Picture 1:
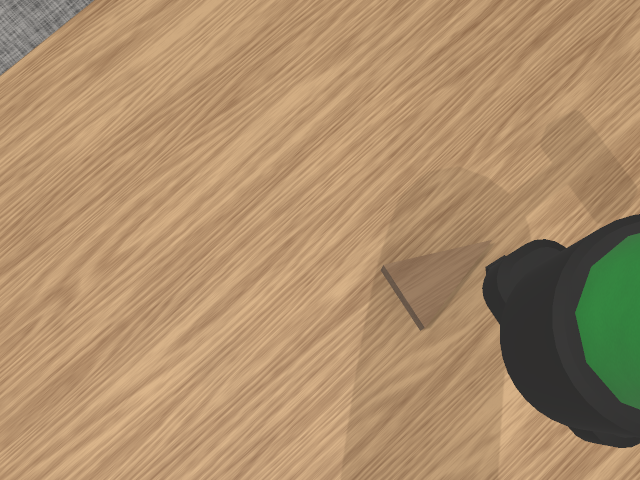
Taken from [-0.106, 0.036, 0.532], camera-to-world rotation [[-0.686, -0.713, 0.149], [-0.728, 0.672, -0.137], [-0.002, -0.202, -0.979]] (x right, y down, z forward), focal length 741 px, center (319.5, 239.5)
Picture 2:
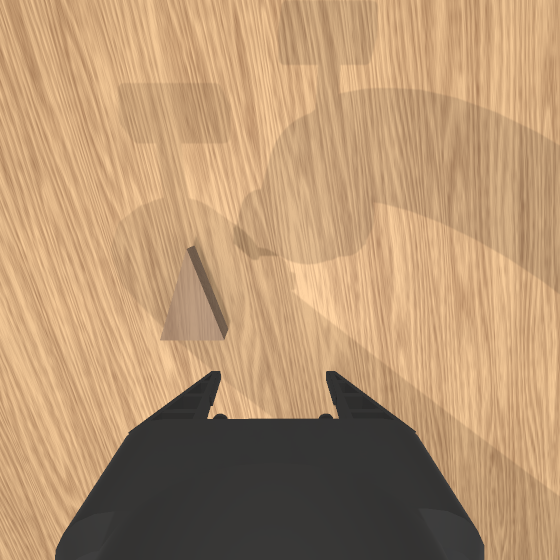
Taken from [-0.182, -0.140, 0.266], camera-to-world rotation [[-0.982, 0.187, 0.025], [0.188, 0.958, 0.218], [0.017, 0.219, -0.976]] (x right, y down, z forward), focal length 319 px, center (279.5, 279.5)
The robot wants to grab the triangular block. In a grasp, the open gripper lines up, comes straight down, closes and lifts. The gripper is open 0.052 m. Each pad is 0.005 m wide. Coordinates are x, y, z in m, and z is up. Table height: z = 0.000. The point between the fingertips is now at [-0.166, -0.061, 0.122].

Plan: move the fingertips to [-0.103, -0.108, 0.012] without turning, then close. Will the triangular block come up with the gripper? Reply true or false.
true
